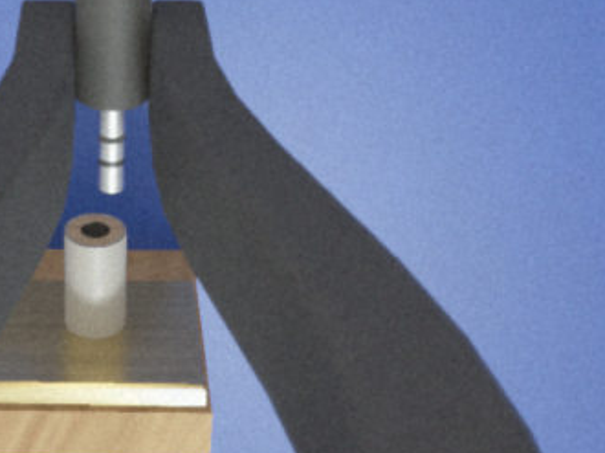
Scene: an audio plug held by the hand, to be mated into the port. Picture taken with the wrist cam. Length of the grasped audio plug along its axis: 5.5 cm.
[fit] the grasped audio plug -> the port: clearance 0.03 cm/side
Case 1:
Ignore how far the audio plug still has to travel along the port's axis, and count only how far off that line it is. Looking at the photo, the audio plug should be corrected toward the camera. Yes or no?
No
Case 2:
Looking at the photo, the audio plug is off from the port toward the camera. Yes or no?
Yes
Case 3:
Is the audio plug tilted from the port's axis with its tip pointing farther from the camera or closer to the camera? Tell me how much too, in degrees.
0°
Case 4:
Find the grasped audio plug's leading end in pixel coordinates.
[110, 189]
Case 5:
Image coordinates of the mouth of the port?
[95, 230]
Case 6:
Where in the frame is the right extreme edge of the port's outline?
[110, 230]
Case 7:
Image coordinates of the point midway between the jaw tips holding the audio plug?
[111, 48]
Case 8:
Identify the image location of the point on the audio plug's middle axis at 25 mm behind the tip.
[113, 14]
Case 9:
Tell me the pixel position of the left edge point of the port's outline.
[80, 230]
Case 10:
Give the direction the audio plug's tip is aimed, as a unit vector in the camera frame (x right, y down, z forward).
[0.01, 0.91, 0.42]
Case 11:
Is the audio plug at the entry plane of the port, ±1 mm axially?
no
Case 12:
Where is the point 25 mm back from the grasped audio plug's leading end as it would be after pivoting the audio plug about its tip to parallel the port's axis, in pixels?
[112, 14]
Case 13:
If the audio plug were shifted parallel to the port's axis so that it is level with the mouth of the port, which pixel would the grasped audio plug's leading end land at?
[110, 238]
